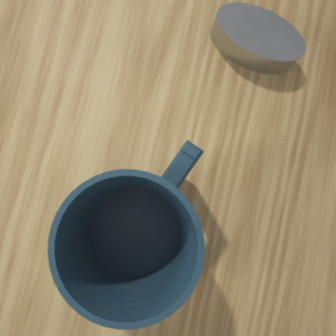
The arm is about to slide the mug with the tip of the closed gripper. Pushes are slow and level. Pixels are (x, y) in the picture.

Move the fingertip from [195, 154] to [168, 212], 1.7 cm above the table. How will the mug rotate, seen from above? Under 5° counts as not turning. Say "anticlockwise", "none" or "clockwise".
clockwise

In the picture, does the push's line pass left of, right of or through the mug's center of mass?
Right of it

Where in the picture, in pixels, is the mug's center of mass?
[136, 227]

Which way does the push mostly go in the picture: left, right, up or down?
down
